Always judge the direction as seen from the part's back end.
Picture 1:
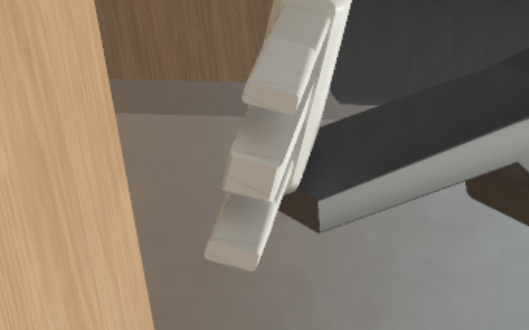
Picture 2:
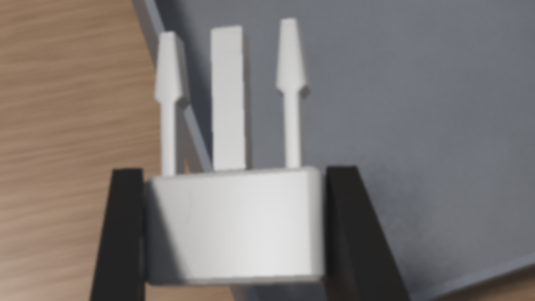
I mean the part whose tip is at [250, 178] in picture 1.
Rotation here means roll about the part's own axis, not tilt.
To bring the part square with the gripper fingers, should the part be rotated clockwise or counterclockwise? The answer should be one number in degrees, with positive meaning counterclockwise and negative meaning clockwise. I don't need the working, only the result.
-16.5

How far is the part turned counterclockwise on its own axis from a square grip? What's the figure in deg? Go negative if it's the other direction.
16.5
